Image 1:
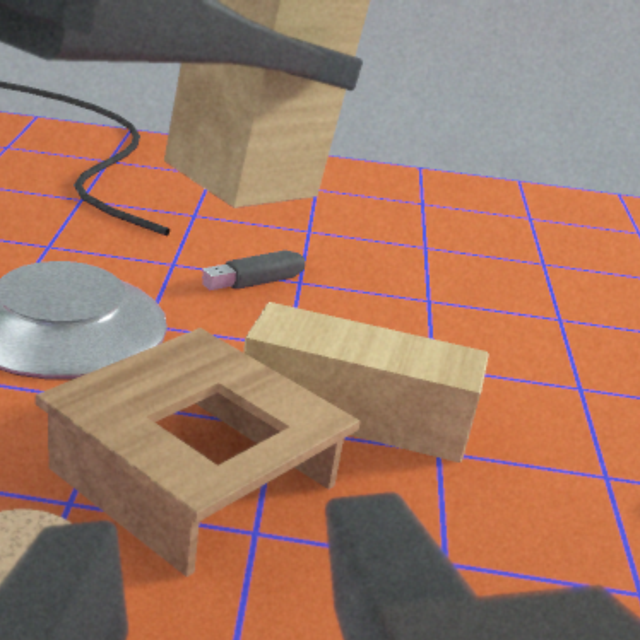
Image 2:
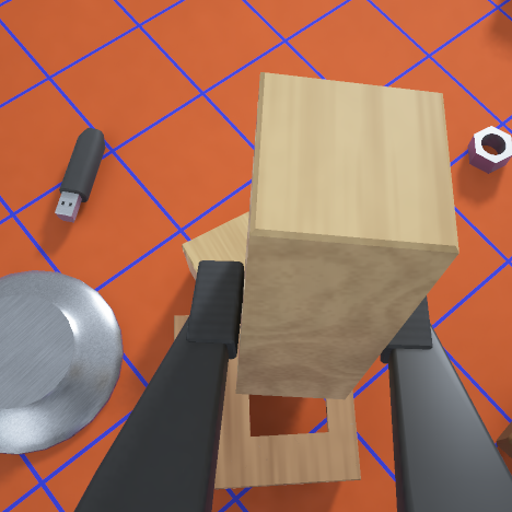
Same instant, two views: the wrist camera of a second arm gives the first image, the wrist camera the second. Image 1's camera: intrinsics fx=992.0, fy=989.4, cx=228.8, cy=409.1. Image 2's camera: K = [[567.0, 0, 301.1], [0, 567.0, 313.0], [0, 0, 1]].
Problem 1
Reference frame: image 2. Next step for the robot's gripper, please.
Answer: Swing the gripped workpiece's top 4.2 deg left and 5.1 deg down in the image, pivoting on its lower end. Turn it 5.3 deg counterclockwise, as seen from its top. Shift the gripped workpiece 1 mm right. Then guide it straight in.
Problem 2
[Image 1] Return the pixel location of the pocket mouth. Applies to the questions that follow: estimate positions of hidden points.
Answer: (218, 421)
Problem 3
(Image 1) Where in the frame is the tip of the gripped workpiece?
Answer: (240, 180)
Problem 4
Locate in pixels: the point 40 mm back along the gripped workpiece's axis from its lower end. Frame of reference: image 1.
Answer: (275, 21)
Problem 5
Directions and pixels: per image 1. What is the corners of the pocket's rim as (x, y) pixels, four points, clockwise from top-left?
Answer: (145, 416), (218, 382), (290, 426), (217, 465)
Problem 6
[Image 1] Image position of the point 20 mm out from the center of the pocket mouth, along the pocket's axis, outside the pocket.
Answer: (224, 365)
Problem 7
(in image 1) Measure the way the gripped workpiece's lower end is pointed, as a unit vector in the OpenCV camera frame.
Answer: [-0.20, 0.81, 0.55]
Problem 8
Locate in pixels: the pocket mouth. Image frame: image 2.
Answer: (287, 395)
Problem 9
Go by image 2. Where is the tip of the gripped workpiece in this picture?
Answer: (292, 345)
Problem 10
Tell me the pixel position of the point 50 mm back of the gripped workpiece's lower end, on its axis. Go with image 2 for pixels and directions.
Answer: (321, 257)
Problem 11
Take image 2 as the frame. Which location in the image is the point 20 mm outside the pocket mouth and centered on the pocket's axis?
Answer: (289, 385)
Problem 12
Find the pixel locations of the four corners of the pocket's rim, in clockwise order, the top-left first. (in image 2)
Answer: (247, 359), (322, 356), (328, 432), (250, 436)
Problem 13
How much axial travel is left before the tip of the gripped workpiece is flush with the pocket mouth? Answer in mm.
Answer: 75 mm
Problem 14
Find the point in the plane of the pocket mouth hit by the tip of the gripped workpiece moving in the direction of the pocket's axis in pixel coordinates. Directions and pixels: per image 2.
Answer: (284, 394)
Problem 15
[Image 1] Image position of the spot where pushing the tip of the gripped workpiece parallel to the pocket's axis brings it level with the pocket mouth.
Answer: (216, 419)
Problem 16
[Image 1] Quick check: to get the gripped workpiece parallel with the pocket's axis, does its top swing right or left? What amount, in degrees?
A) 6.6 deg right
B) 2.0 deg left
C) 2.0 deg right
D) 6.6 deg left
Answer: D
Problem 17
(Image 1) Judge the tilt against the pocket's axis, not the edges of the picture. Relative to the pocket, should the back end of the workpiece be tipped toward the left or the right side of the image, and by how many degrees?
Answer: Toward the left side, 6.6 degrees
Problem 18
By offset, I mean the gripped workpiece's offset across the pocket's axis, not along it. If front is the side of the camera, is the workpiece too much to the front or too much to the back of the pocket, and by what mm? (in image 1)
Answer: Too much to the back, 1 mm.
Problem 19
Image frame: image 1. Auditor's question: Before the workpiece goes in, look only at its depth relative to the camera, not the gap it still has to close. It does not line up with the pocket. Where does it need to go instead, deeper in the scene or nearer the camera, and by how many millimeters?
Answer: Nearer the camera, 1 mm
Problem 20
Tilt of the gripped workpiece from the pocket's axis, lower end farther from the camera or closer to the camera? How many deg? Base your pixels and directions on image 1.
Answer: closer, 0.5 deg
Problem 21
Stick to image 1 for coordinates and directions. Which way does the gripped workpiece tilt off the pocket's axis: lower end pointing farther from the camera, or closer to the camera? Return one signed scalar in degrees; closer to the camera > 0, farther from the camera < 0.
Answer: 0.5
